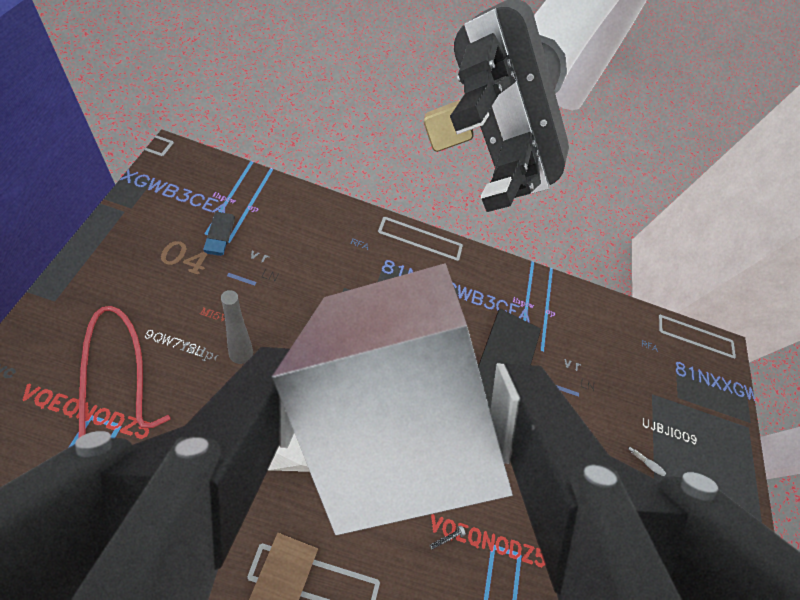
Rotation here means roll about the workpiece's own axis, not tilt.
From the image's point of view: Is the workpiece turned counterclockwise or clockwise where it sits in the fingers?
counterclockwise

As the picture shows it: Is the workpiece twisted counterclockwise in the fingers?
yes

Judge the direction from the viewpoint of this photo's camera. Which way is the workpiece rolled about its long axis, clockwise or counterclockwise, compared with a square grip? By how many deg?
20° counterclockwise
